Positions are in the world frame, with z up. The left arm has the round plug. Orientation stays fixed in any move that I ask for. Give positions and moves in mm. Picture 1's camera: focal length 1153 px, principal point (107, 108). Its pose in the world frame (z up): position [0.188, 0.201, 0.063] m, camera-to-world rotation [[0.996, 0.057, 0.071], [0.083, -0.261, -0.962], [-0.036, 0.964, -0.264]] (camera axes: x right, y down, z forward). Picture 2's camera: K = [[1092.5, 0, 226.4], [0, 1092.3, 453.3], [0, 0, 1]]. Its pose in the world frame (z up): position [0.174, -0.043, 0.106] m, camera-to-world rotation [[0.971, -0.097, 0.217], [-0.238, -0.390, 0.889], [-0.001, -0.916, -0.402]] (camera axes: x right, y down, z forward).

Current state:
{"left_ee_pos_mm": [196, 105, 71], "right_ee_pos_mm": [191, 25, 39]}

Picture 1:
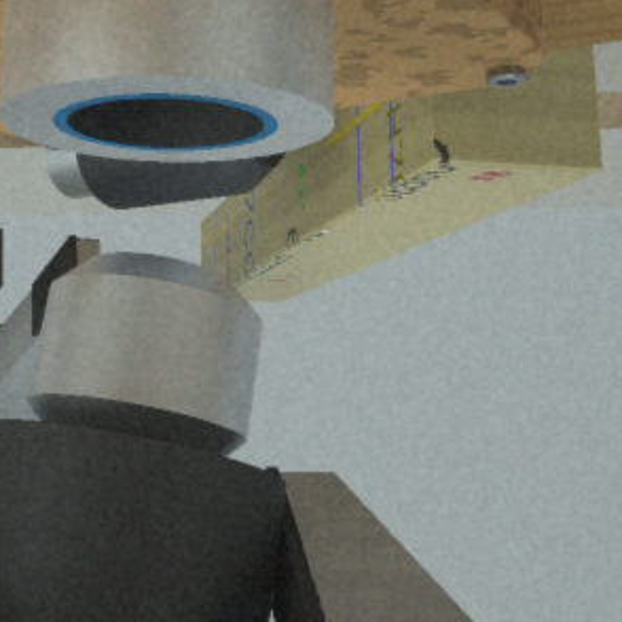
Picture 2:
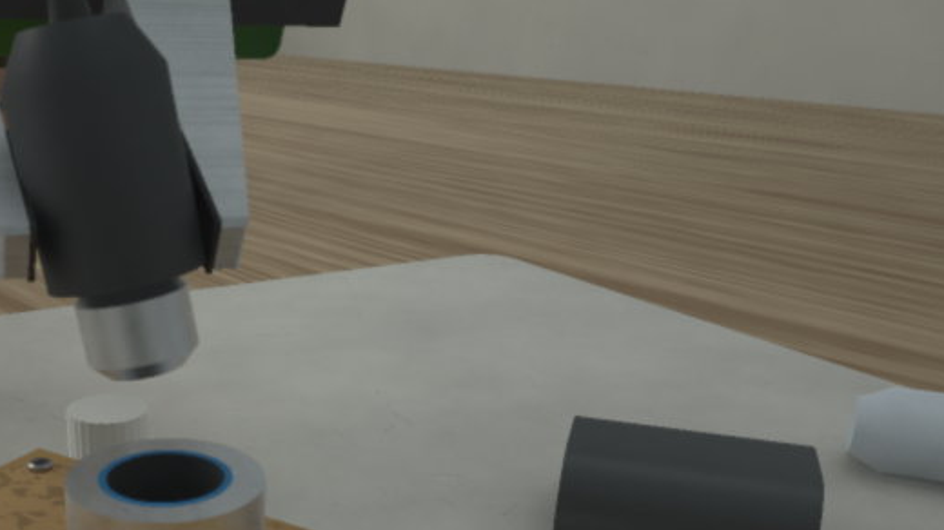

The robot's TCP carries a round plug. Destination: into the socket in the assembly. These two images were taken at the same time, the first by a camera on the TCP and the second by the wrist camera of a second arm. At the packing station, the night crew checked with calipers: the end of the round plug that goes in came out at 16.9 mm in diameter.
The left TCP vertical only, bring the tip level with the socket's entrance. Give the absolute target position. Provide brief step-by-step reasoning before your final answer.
Now at [196, 105, 71]
Move by [0, 0, -15]
x: 196 + 0 = 196
y: 105 + 0 = 105
z: 71 - 15 = 56
Final answer: [196, 105, 56]
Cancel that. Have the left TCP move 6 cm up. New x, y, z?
[196, 105, 131]
